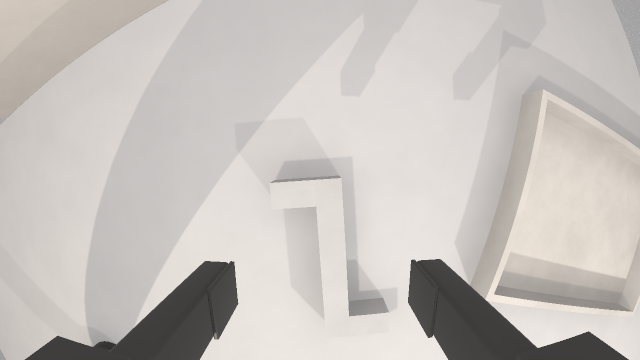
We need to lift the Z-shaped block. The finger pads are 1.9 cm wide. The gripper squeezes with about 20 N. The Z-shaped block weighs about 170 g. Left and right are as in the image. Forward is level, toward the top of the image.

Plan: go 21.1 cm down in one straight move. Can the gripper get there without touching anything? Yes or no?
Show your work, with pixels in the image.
Path of the gripper's tip: [322, 284] to [322, 204]
Height above the table: 18.7 cm to -2.4 cm
After 15.4 cm, a finger hits the Z-shaped block at [280, 208].
Answer: No
